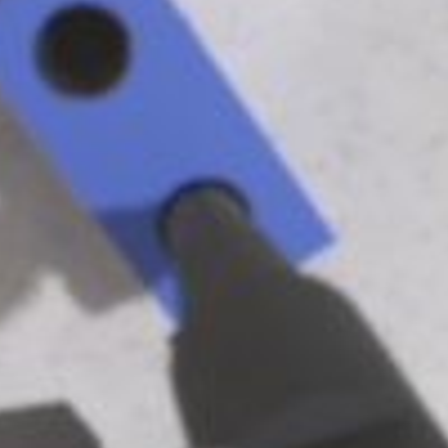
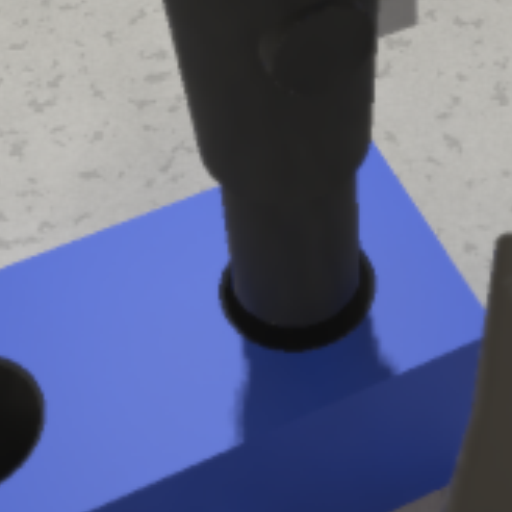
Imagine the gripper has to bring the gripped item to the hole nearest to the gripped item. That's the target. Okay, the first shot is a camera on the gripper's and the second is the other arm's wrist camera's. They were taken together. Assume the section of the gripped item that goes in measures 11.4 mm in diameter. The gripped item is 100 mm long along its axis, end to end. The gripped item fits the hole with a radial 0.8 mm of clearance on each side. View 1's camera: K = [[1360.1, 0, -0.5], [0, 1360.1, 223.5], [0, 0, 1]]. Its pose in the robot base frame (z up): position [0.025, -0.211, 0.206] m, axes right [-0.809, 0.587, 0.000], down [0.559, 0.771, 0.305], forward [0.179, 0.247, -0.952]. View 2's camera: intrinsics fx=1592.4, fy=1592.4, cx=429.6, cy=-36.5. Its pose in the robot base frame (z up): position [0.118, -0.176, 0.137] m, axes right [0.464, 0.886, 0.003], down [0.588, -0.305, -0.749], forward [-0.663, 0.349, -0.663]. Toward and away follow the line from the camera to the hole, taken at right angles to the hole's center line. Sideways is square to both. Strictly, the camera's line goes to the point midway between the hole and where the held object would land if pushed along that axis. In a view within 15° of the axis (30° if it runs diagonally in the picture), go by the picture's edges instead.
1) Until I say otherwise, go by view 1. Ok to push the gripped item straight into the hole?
Yes. It's lined up and straight, so slide it straight in.
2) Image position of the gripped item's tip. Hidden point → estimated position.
(205, 226)
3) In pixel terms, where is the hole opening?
(204, 223)
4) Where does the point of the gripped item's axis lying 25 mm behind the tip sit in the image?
(235, 288)
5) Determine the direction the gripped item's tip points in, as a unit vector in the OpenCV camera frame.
[0.00, -0.31, 0.95]
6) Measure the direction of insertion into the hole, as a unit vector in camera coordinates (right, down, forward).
[0.00, -0.31, 0.95]
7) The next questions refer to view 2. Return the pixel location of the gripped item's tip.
(296, 276)
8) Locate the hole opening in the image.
(297, 286)
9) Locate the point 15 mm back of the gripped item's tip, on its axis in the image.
(287, 163)
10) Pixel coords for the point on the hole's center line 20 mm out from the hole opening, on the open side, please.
(284, 133)
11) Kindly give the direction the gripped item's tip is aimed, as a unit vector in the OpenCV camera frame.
[0.00, 0.75, 0.66]
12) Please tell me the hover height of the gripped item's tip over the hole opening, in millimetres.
1.4
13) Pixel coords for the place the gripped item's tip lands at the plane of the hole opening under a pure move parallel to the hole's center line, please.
(297, 286)
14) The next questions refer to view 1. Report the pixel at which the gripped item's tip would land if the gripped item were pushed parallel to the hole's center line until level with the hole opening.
(204, 223)
